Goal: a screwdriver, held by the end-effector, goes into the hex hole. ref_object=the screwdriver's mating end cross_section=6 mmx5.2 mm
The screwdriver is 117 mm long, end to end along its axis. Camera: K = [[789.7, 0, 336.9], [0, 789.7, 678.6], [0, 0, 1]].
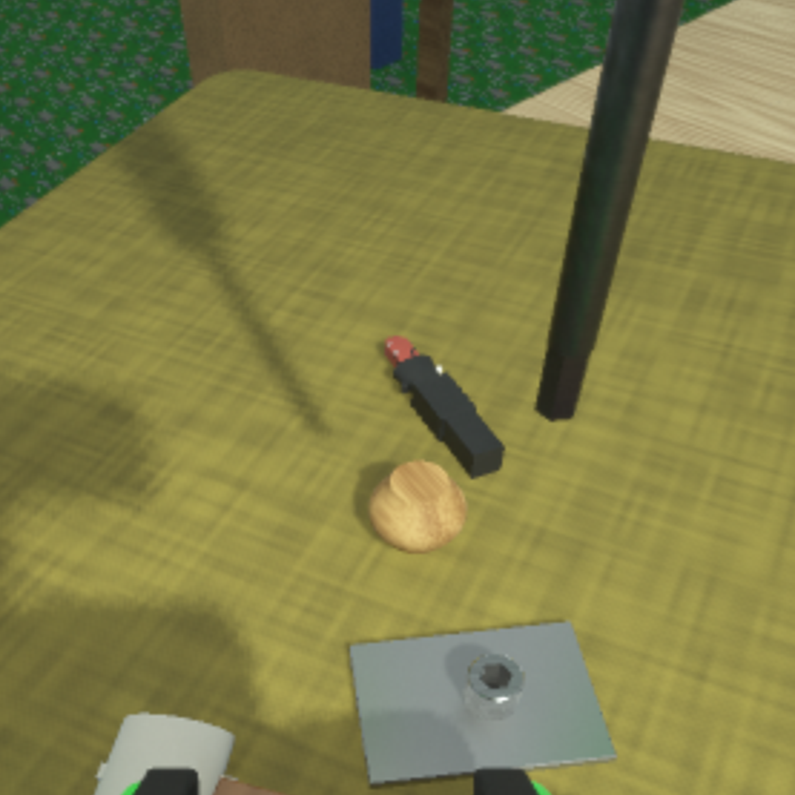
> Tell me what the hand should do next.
It's lined up and straight, so slide it straight in.
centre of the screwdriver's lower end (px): (555, 410)
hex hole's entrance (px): (496, 676)
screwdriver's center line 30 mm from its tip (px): (611, 167)
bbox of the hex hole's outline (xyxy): [480, 663, 511, 688]
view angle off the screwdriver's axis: 53 deg
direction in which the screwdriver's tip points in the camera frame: [0.04, 0.55, 0.83]
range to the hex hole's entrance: 16.4 cm
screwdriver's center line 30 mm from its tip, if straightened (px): (611, 167)
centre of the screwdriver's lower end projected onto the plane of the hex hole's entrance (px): (494, 675)
